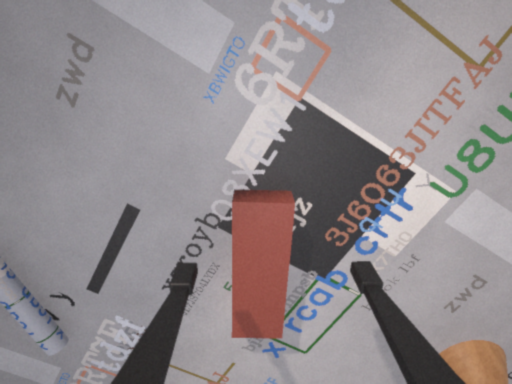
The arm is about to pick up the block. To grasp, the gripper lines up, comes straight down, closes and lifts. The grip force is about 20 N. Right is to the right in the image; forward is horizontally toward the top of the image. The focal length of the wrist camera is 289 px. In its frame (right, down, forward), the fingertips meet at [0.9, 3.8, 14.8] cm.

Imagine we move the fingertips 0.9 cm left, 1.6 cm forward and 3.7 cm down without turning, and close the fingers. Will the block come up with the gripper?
Yes

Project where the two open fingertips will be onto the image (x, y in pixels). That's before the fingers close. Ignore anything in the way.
[192, 207] and [320, 206]

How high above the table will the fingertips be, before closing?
1.2 cm
